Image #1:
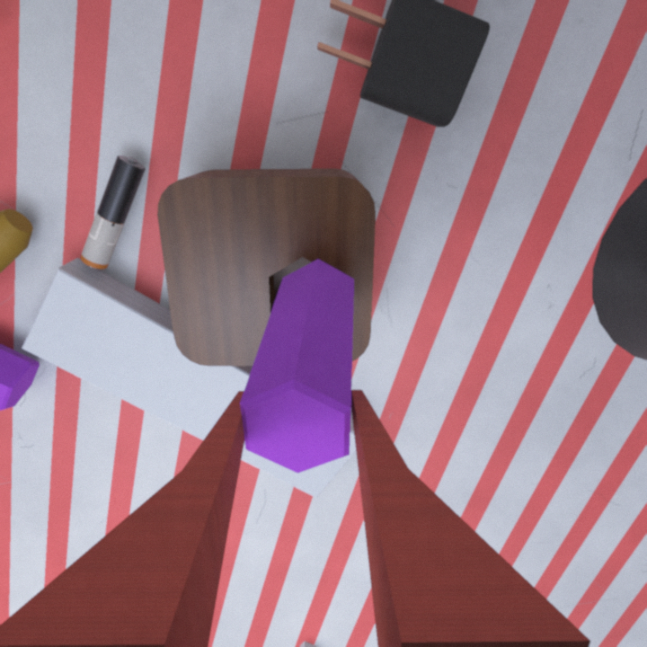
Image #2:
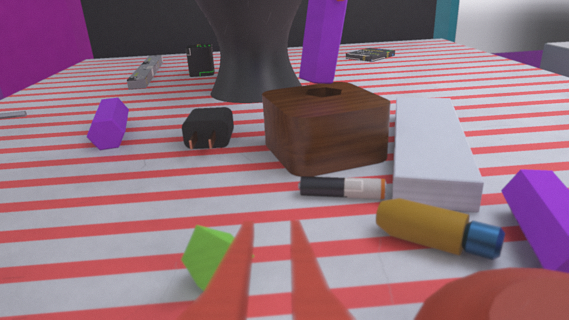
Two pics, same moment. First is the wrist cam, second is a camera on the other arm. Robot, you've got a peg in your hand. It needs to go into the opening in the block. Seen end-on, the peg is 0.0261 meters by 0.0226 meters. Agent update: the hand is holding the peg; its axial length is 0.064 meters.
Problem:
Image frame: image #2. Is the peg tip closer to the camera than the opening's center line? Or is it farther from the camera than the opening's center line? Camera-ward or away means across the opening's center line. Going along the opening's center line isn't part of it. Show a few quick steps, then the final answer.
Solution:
Image #2: tip at (316, 79), opening at (323, 92)
Image #1: tip at (318, 295), opening at (303, 295)
Let g be the gap along the axis, d the offset away from image #2's camera, and s the offset to the right in image #2
s ≈ -4.7 mm
In image #2 it looks 8.6 mm out along the axis: 0.97 g + 0.25 d = 8.6
In image #1 it looks 5.1 mm across the axis (right is positive): 0.94 d - 0.33 s = 5.1
Solving: g = 7.9 mm, d = 3.8 mm
Answer: Farther
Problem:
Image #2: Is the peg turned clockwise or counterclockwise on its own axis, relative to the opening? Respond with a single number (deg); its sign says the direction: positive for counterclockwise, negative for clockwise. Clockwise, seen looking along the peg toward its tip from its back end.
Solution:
0
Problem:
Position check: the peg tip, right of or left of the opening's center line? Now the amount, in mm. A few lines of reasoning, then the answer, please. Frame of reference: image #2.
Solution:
Tip at (316, 79), opening at (323, 92)
Gap along the axis ≈ 7.9 mm
Pushed straight in, it lands at (316, 90)
Its miss has a component of 7.0 px left
Scale that way ≈ 1.49 px/mm
Offset = 7.0 / 1.49 = 4.7 mm
Answer: Left, 4.7 mm
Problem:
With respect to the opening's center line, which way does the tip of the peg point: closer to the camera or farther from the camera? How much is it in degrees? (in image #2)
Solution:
Farther, 2°
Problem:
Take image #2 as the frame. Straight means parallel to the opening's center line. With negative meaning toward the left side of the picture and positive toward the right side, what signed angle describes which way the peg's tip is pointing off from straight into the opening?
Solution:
-9°
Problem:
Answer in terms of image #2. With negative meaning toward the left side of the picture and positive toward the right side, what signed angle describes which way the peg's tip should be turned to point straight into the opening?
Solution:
+9°
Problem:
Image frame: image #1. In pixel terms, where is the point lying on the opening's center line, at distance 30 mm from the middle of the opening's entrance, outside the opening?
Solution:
(301, 329)
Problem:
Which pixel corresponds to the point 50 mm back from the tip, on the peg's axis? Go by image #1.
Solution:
(302, 391)
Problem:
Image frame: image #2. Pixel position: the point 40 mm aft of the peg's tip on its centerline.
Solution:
(325, 17)
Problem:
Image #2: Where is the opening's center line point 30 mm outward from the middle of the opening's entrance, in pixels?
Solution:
(323, 46)
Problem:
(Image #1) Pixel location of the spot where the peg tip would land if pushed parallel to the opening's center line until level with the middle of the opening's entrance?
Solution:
(318, 287)
